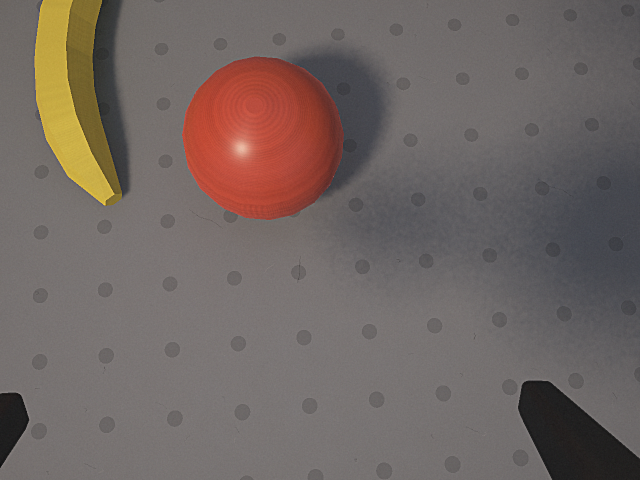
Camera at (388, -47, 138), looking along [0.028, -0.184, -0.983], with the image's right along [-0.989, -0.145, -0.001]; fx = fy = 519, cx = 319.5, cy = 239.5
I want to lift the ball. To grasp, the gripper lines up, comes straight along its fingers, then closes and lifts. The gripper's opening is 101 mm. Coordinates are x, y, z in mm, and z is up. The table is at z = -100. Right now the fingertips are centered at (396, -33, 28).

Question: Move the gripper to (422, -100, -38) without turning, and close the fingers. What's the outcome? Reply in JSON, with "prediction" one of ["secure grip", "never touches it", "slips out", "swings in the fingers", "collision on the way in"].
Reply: {"prediction": "never touches it"}

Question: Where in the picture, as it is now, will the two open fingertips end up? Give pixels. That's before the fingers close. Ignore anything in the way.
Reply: (103, 177) and (389, 171)

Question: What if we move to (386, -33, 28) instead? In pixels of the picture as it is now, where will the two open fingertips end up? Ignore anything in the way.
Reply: (73, 415) and (568, 403)

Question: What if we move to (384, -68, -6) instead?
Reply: (164, 268) and (524, 260)
